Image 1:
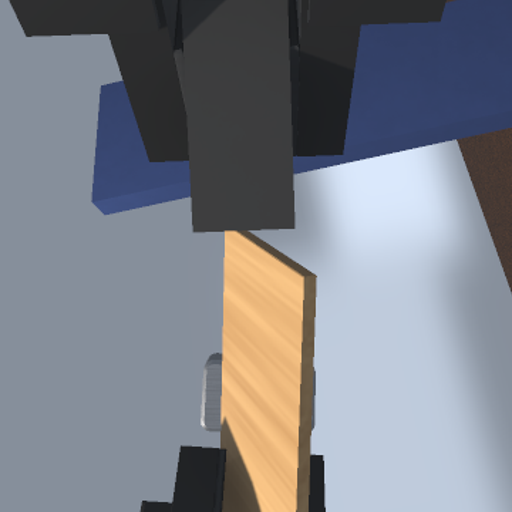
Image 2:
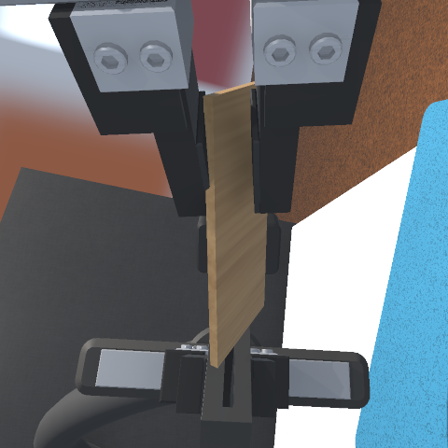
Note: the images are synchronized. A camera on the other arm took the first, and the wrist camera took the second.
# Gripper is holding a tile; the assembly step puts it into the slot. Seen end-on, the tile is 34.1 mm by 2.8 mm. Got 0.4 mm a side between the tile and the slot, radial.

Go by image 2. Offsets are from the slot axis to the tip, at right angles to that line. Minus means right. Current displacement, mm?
-3 mm

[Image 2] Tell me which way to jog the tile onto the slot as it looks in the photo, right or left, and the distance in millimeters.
Left, 3 millimeters

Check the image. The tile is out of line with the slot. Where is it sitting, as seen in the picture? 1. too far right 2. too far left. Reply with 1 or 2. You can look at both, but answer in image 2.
1

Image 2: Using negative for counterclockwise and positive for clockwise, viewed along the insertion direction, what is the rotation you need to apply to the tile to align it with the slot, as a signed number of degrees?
-28°

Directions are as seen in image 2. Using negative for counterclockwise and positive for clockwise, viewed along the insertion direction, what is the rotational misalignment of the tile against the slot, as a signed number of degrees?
+28°

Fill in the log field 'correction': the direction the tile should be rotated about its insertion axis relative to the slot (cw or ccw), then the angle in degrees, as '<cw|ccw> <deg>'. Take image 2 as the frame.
ccw 28

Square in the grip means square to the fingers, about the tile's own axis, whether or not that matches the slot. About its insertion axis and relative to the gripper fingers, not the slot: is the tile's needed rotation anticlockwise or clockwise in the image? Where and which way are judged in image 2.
anticlockwise

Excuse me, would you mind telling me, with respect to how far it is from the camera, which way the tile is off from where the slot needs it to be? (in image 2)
Too far from the camera

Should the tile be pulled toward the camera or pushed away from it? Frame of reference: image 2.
pulled

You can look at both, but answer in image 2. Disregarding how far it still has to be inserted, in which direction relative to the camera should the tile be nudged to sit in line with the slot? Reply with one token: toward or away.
toward

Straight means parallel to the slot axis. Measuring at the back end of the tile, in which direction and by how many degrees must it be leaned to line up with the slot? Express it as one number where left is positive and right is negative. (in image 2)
-4°
